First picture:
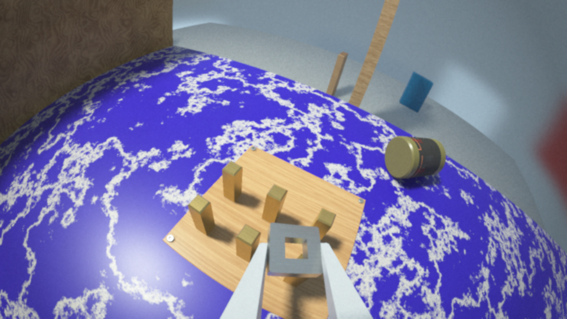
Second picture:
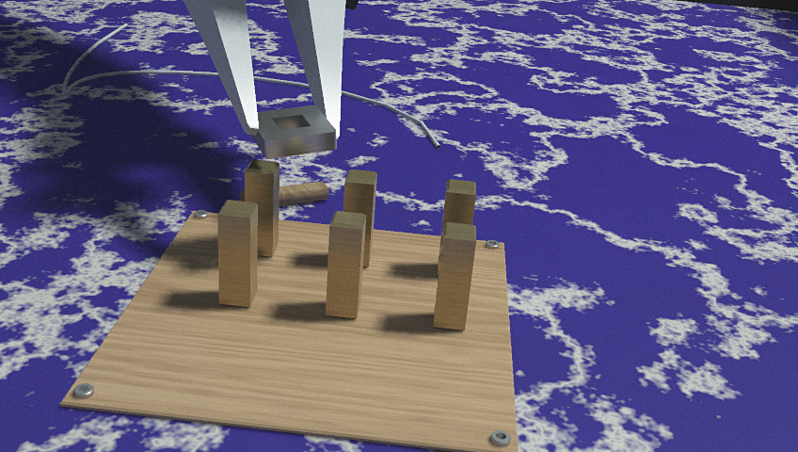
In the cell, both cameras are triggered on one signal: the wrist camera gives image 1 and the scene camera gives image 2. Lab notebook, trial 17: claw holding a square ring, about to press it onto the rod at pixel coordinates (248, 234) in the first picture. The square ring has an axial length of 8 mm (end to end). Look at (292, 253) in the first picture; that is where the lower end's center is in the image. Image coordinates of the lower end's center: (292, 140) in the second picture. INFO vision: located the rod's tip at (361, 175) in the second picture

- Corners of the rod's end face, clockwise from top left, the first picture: (246, 225), (259, 232), (251, 244), (238, 236)
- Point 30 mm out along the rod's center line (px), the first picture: (251, 210)
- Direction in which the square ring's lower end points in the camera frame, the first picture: [-0.24, 0.72, 0.65]
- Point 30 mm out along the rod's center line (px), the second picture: (365, 102)
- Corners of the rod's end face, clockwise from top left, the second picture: (351, 169), (374, 171), (372, 180), (347, 178)
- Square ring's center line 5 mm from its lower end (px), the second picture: (291, 128)
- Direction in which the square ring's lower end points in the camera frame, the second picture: [-0.02, 0.87, 0.49]
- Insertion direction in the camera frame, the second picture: [-0.07, 0.90, 0.43]
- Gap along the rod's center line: 1.11 cm
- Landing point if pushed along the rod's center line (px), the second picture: (291, 166)
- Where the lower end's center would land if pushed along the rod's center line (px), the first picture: (288, 258)
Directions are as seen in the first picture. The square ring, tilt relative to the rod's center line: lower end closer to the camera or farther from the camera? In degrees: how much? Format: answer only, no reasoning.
Closer, 3°
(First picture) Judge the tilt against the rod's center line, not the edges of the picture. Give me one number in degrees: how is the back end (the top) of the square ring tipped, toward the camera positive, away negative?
-3°
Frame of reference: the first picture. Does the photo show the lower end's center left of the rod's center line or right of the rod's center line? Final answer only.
Right
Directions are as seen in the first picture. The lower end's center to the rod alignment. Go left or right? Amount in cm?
Left, 2.76 cm
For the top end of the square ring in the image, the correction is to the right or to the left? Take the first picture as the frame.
left
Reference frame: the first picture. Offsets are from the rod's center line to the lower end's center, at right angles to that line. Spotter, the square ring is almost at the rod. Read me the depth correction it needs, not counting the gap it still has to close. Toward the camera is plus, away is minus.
-6.9 mm
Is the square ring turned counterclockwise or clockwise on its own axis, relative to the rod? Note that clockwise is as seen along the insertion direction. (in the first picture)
Counterclockwise
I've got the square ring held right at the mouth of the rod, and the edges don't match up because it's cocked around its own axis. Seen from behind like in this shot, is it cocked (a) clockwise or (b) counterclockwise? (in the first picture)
b
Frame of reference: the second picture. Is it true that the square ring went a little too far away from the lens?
Yes
